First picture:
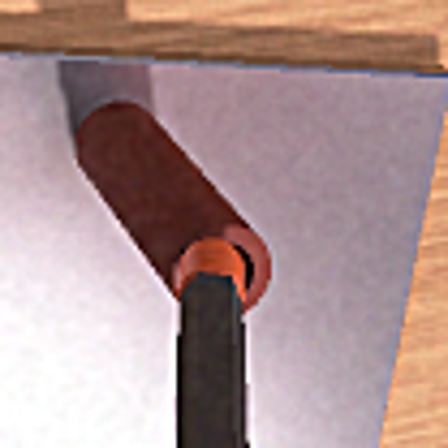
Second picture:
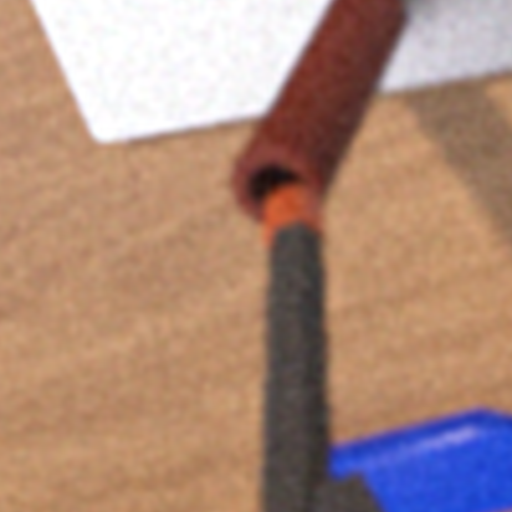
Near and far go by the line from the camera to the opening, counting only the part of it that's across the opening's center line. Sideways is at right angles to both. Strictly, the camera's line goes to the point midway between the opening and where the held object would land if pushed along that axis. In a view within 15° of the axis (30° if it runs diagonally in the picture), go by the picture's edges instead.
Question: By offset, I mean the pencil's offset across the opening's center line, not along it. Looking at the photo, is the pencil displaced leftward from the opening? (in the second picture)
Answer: No
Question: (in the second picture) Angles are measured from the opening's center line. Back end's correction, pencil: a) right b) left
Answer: b
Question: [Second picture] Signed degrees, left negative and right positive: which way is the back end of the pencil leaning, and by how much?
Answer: +11°
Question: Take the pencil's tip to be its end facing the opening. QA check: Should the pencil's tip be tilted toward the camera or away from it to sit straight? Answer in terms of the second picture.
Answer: The tip should be tilted 15° toward the camera.
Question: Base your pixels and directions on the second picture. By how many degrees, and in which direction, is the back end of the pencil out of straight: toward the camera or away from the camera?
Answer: 15°, toward the camera
